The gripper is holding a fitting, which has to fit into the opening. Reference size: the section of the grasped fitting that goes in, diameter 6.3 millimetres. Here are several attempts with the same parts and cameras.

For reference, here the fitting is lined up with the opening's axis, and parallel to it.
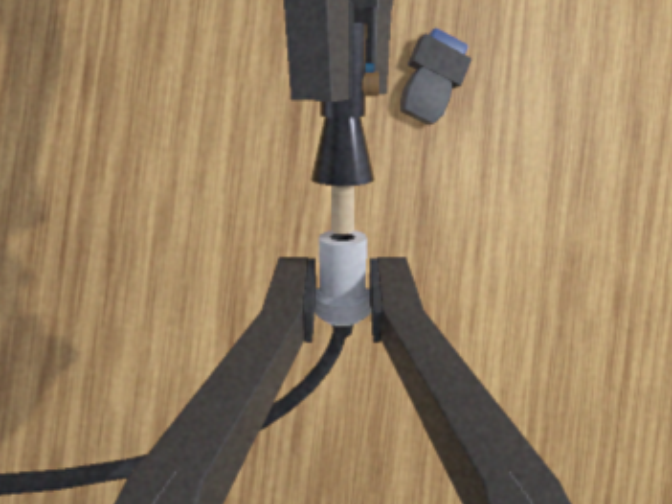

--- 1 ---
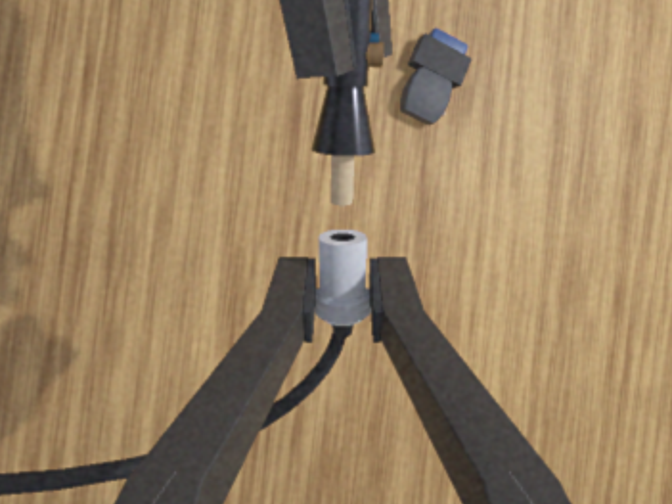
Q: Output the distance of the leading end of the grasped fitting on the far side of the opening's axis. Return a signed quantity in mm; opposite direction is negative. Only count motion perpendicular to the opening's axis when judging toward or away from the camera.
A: 1.3
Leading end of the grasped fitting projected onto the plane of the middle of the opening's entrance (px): (341, 235)

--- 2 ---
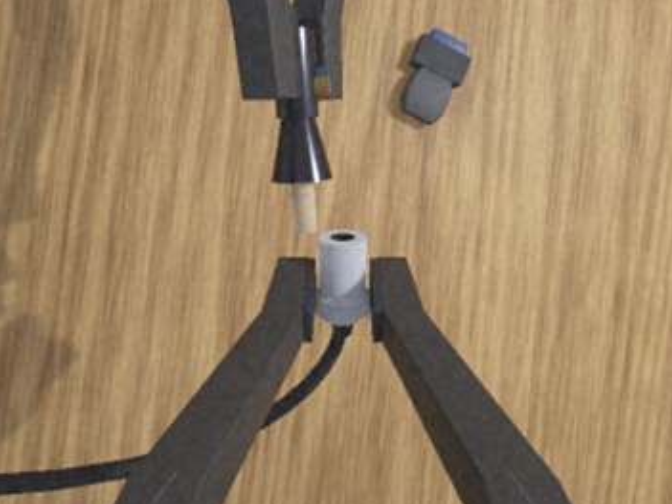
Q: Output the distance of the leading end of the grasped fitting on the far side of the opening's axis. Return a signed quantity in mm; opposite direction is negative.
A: 2.0
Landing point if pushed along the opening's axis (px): (306, 235)

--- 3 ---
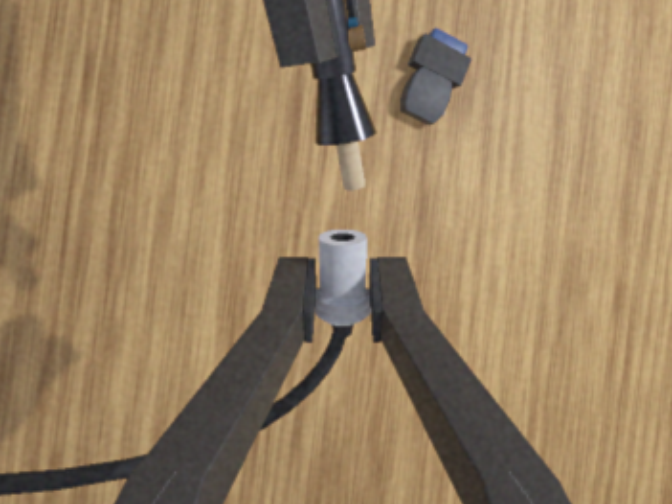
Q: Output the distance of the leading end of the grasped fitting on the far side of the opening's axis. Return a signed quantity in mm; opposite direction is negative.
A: 6.5
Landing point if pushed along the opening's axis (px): (354, 229)
